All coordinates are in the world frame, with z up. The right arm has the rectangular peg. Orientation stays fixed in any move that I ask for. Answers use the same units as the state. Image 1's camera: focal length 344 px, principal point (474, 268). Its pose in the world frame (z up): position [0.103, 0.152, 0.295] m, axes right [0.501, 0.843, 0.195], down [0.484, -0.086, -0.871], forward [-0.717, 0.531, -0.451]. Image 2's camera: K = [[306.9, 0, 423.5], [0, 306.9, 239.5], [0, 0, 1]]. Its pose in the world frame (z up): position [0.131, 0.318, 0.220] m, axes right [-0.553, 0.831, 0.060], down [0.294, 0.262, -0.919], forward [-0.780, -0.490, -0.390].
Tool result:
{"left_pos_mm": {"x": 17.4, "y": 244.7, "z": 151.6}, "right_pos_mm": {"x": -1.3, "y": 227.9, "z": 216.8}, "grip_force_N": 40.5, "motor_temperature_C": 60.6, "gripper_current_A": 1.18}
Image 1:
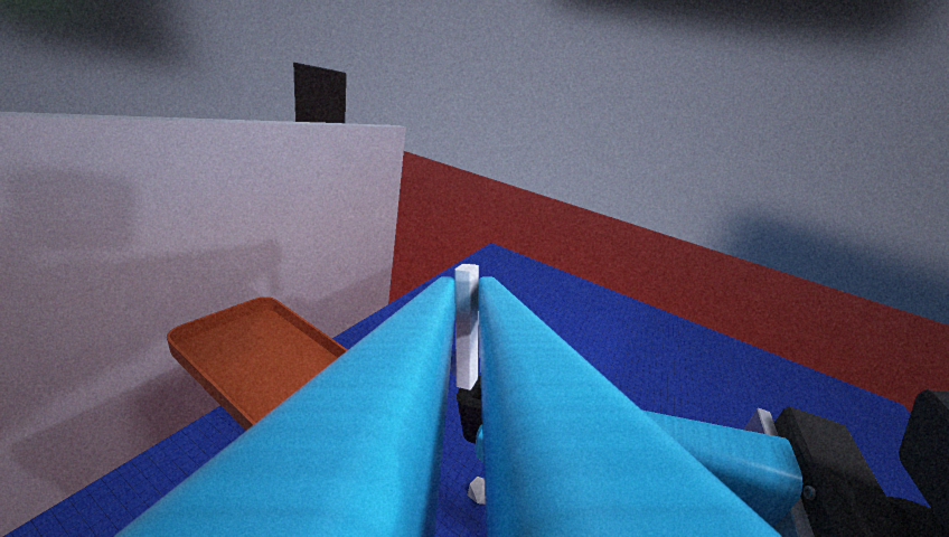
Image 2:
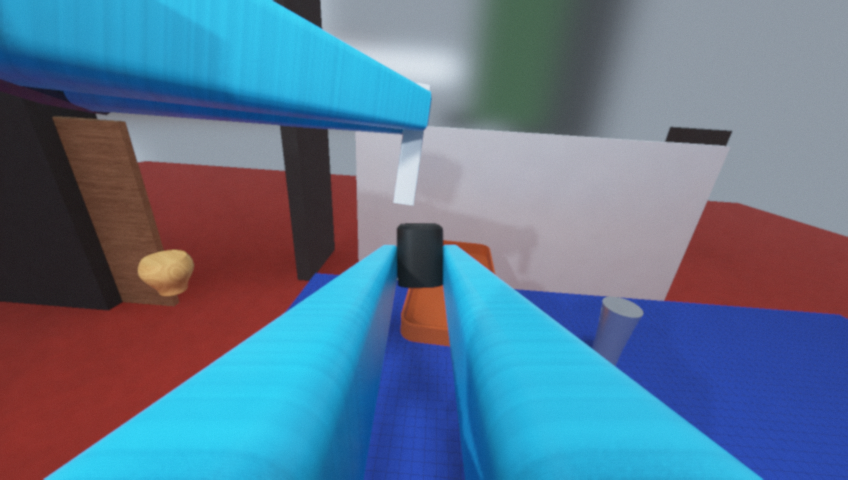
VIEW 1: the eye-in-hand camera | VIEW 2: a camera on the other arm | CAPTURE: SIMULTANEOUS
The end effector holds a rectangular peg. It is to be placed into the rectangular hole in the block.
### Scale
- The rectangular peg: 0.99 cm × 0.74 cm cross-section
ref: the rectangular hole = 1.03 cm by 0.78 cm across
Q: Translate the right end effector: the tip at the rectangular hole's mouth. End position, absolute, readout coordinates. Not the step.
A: {"x": 0.9, "y": 237.4, "z": 209.0}
